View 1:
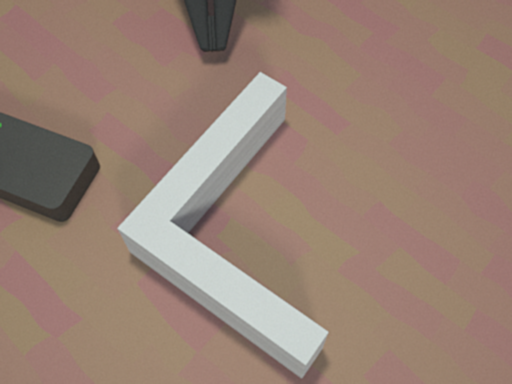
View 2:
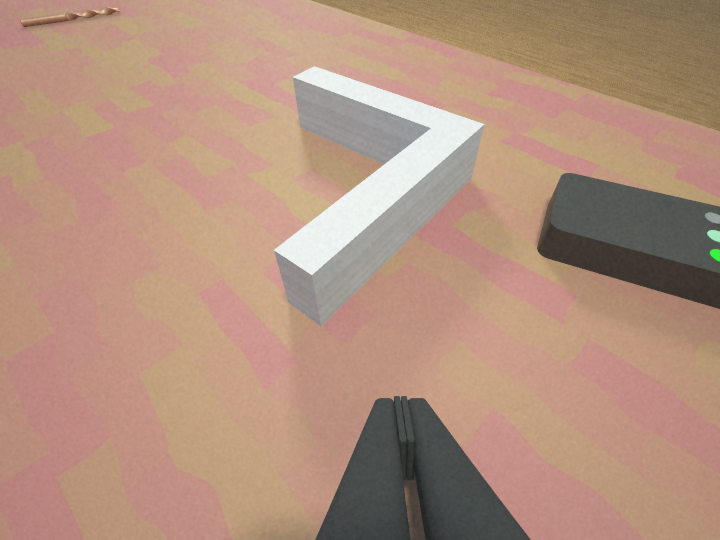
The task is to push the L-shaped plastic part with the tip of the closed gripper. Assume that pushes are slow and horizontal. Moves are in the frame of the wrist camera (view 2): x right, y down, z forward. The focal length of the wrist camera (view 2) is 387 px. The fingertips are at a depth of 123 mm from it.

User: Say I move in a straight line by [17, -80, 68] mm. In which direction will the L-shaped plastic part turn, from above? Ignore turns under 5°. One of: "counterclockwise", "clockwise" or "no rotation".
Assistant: no rotation

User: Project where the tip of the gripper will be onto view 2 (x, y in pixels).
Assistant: [419, 200]
